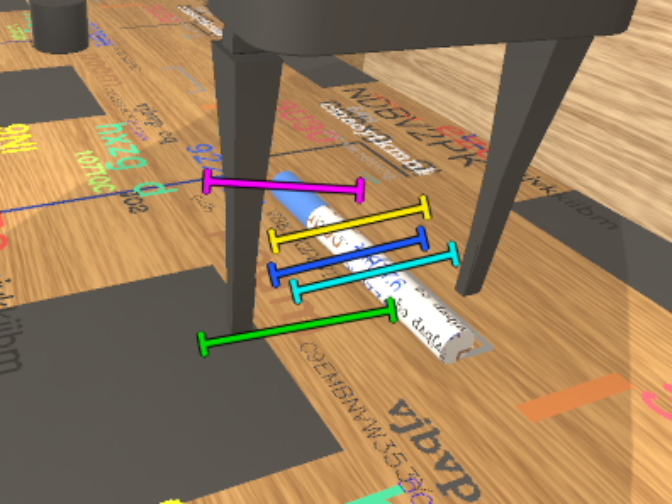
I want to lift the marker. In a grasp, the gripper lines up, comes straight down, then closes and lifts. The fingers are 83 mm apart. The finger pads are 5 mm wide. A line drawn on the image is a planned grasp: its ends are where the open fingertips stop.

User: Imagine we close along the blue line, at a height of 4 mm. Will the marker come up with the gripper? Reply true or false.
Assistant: true
